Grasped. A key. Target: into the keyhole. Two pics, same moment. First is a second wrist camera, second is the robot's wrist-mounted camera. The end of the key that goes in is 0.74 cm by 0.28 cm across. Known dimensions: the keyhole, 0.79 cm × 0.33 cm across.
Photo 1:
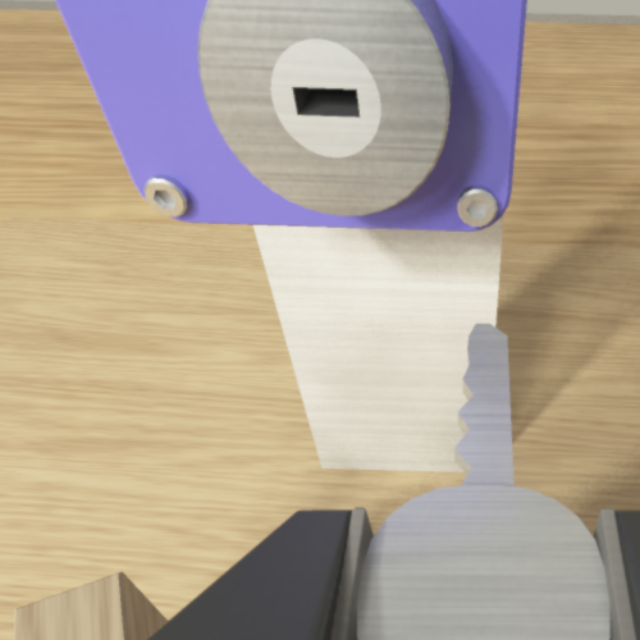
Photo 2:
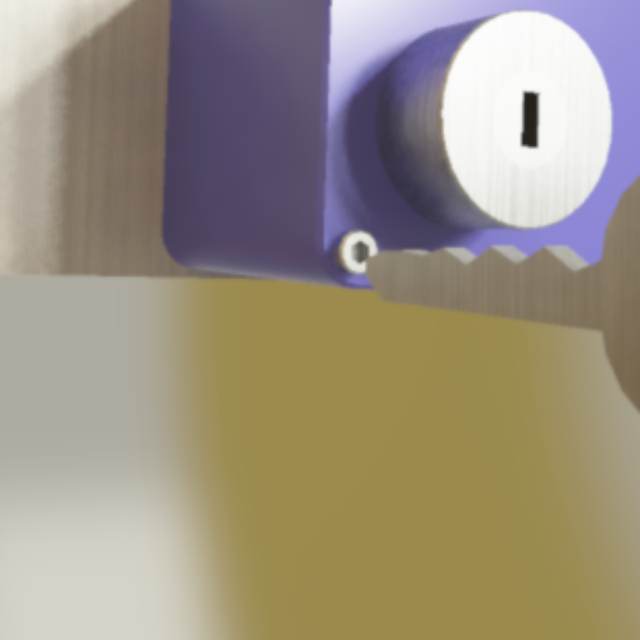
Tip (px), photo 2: (375, 267)
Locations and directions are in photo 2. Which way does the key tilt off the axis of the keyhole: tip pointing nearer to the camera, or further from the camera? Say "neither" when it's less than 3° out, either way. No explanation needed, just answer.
neither
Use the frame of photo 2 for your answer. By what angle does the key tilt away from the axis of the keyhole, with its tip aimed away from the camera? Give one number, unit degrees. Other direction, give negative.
0
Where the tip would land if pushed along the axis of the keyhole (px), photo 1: (482, 306)
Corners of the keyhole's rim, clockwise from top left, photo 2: (521, 90), (540, 91), (538, 148), (519, 147)
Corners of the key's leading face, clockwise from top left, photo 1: (475, 323), (490, 323), (489, 337), (475, 337)
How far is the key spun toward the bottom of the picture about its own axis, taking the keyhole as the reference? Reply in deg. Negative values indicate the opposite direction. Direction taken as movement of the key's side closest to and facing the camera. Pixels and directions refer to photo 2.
2
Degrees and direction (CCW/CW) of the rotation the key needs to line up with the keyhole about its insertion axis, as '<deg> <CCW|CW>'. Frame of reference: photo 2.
2 CW
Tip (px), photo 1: (482, 330)
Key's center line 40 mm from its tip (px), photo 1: (482, 558)
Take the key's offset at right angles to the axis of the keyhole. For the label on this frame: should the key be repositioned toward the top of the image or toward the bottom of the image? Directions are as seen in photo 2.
Top
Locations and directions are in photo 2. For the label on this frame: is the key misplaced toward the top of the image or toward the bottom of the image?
Bottom
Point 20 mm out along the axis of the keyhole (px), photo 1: (291, 177)
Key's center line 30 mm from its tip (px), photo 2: (602, 288)
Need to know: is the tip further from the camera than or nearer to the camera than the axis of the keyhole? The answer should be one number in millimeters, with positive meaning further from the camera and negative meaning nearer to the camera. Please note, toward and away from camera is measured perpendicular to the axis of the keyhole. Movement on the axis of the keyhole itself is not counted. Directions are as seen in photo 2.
-31.4
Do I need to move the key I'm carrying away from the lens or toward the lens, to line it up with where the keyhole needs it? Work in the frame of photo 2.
I need to move it away from the lens.
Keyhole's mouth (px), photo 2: (530, 119)
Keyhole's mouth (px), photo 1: (326, 102)
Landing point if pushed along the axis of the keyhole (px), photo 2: (341, 264)
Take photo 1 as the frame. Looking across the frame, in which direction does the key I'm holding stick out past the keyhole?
To the right.
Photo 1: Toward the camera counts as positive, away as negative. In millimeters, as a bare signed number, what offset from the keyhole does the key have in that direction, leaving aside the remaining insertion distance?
-25.9
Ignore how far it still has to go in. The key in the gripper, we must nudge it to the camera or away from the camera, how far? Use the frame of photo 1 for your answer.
To the camera, 25.9 mm.
